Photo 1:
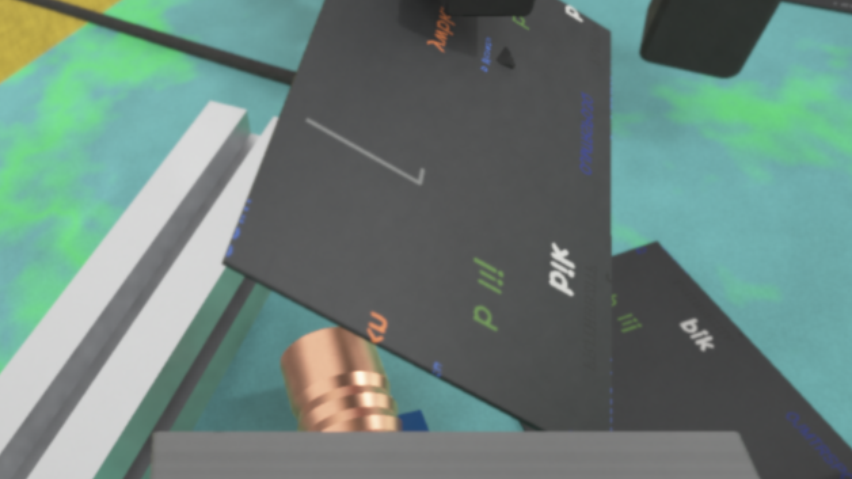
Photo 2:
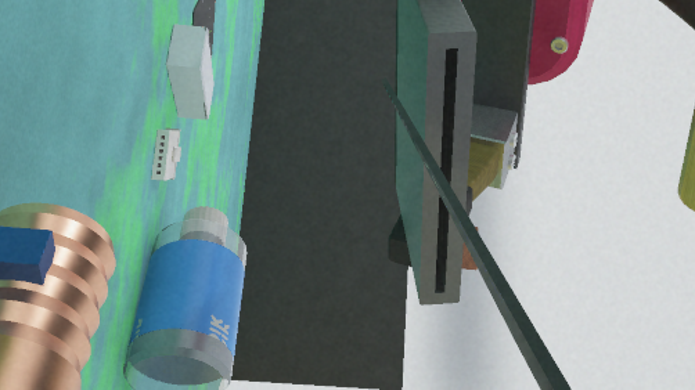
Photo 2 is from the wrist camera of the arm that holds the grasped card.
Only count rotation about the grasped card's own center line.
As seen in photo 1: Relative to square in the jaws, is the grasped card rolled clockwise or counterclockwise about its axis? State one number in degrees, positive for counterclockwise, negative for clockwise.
-27
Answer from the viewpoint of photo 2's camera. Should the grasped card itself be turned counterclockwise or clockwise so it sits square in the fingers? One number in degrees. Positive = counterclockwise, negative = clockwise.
-27
